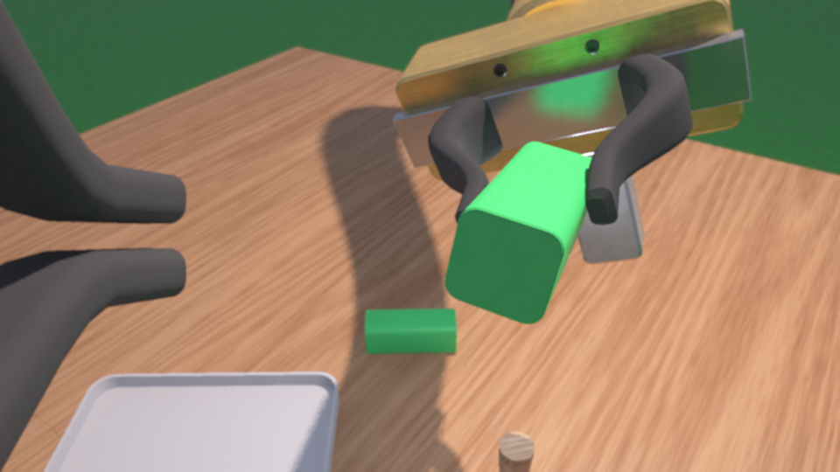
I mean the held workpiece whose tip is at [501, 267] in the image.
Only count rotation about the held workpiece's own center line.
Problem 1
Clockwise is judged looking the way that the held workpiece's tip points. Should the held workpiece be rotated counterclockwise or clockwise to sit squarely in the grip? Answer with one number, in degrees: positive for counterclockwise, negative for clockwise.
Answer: -28
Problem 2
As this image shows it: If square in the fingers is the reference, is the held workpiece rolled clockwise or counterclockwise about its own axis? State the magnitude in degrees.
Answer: 28° clockwise
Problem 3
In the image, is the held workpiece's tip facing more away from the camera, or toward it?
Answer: Toward
